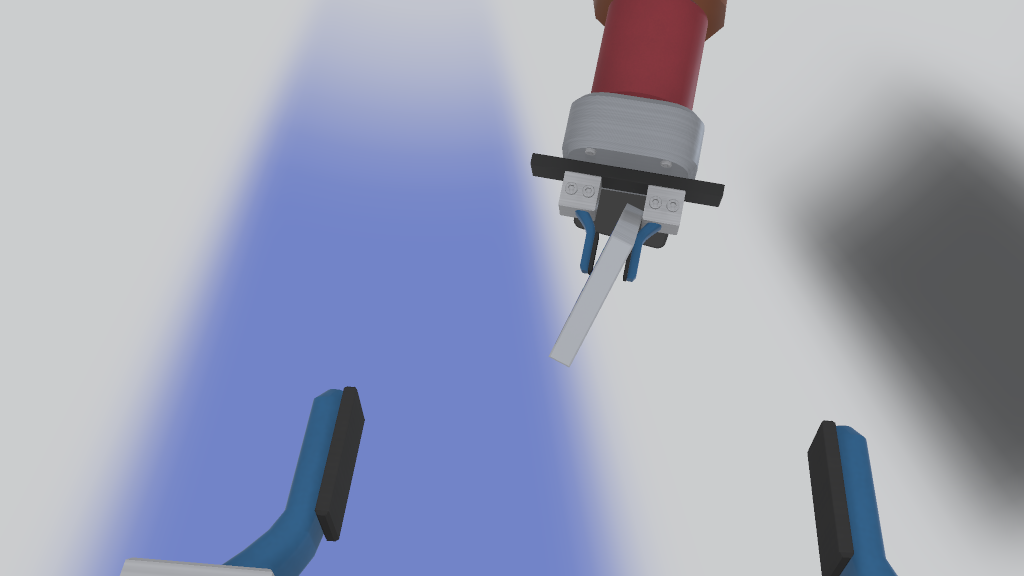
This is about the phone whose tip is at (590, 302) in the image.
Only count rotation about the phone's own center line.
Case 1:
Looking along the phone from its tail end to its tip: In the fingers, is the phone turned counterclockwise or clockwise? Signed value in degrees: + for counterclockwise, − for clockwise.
17

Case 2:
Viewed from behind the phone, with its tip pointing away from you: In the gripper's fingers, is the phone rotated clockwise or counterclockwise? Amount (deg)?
17 degrees counterclockwise

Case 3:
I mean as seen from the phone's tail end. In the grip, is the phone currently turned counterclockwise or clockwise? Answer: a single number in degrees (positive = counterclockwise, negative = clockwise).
17
